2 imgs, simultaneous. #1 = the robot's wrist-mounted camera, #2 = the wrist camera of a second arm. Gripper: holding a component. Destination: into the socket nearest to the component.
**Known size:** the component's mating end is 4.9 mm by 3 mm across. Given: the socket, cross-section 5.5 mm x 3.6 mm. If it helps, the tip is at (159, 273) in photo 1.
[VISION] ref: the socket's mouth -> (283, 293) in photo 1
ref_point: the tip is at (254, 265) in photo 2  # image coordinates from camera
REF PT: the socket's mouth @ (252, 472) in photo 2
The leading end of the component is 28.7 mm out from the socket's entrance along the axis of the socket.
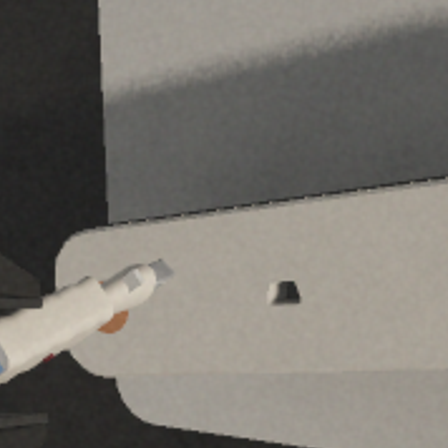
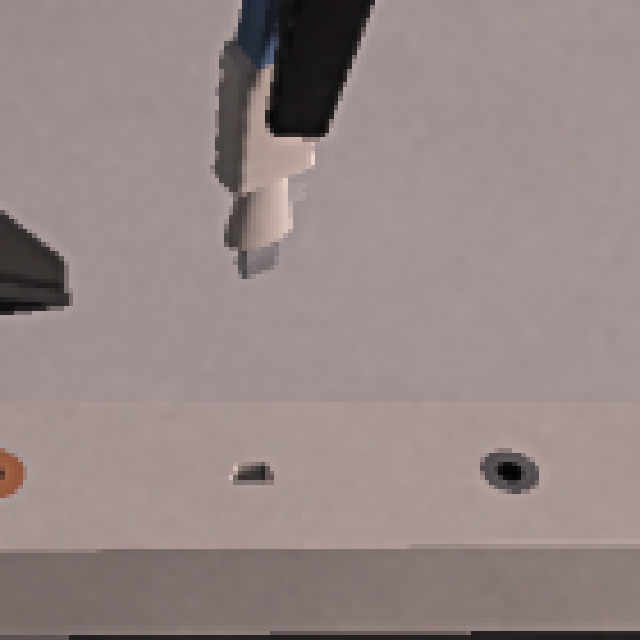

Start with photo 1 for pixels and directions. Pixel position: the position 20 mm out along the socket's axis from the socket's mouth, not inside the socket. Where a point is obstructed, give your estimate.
(214, 313)
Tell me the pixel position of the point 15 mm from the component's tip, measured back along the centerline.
(87, 308)
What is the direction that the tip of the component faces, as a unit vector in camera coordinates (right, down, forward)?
[0.64, -0.33, 0.70]
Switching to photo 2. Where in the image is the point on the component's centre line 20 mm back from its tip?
(265, 144)
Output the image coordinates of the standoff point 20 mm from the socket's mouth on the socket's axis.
(270, 357)
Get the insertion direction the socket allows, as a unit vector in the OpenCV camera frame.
[-0.05, 0.70, 0.71]
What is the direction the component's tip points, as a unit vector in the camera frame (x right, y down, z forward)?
[0.00, 0.57, 0.82]
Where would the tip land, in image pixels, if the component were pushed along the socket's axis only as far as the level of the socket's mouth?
(231, 435)
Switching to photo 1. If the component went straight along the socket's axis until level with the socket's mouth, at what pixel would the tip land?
(265, 250)
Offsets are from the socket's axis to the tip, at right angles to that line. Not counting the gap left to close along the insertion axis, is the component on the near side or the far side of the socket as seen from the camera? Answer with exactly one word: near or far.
far
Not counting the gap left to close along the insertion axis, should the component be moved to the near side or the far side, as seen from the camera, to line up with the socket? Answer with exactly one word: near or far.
near
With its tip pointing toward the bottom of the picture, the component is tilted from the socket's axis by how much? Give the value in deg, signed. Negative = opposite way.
-8.9
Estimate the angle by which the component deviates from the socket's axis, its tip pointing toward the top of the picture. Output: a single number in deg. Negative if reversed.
8.9
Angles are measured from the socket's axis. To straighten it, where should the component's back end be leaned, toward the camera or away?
It should be leaned toward the camera.
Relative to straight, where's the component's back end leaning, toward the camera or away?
It's leaning away from the camera.
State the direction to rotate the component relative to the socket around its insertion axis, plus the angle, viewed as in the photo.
clockwise, 24.3°
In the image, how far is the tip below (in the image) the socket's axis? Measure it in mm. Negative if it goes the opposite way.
-7
